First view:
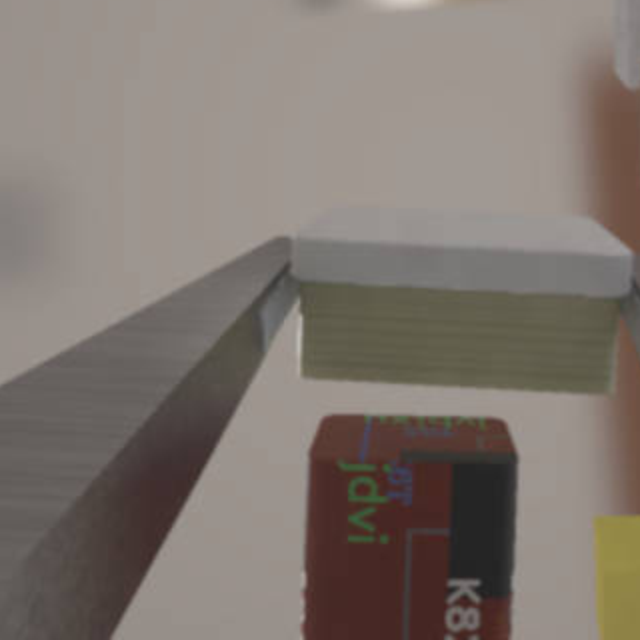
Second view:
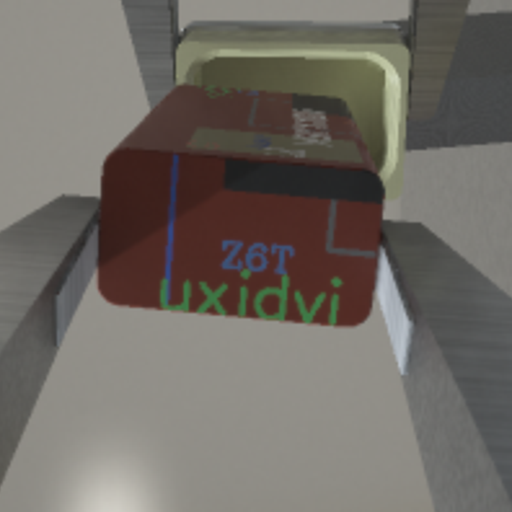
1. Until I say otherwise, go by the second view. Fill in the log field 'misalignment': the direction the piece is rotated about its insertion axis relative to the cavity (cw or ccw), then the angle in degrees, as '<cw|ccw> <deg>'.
cw 4.1

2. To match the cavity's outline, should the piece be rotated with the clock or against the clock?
against

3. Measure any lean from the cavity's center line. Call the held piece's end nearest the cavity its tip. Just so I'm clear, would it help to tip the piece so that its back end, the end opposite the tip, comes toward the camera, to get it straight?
No

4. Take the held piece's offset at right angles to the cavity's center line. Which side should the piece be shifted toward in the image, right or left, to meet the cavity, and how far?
Right, 7.4 mm

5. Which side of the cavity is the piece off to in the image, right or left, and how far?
Left, 7.4 mm
